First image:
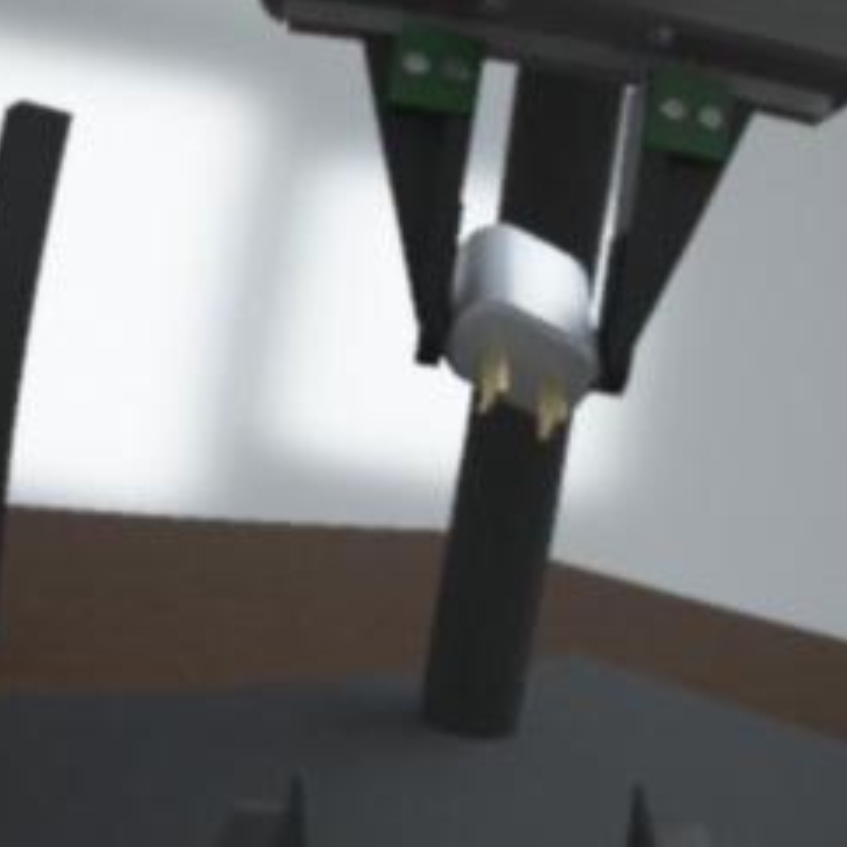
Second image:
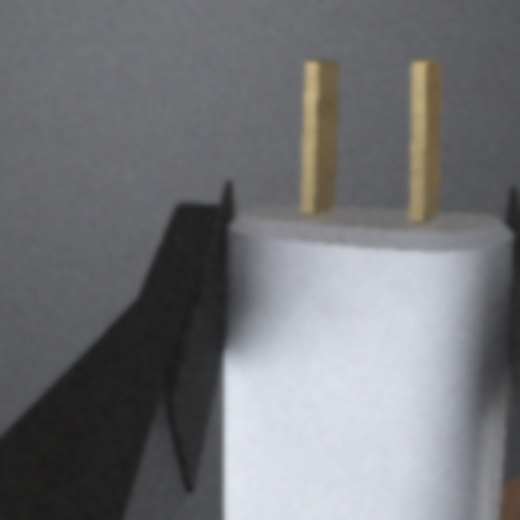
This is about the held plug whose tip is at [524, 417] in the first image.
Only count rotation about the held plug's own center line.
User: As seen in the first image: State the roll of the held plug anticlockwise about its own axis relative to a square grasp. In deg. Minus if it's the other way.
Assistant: -20
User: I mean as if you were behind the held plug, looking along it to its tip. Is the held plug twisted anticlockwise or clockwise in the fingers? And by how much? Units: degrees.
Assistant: 20 deg anticlockwise
